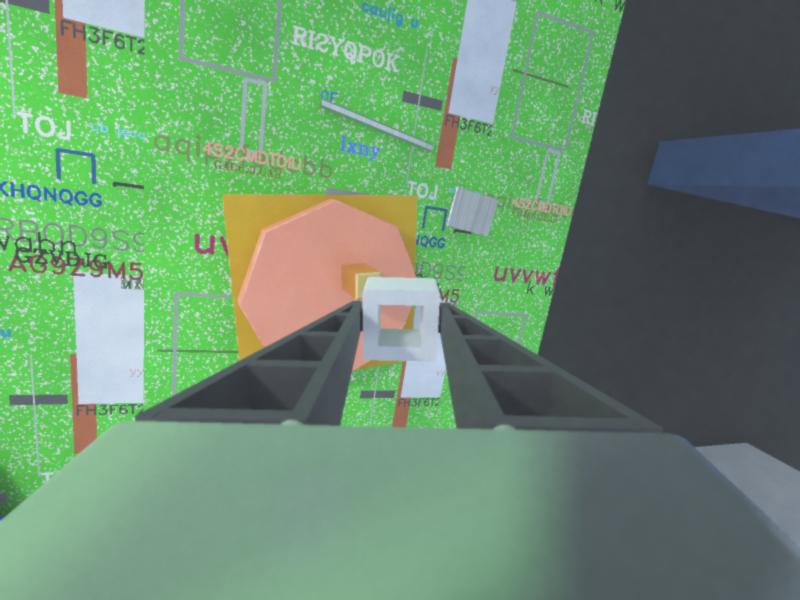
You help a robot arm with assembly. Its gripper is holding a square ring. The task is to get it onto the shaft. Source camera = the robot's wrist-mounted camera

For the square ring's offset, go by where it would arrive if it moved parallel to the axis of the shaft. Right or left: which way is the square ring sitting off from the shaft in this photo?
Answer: left
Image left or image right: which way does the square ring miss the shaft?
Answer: Image left
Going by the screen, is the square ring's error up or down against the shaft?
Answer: The error is up on the screen.
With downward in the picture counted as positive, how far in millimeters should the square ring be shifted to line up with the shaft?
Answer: +6.6 mm
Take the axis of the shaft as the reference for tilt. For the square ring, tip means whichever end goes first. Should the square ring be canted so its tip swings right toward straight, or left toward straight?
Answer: Left
